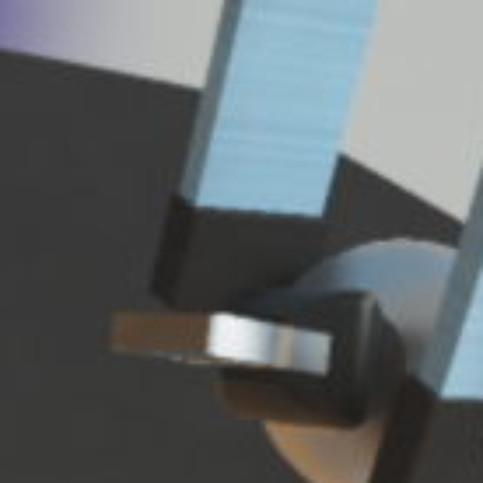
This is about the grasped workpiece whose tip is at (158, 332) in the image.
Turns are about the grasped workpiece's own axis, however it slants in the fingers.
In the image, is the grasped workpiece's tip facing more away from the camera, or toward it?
toward
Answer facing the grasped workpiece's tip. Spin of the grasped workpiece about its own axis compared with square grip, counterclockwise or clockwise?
counterclockwise
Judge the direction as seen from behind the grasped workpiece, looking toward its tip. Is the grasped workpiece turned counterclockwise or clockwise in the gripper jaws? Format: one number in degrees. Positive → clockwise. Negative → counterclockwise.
24
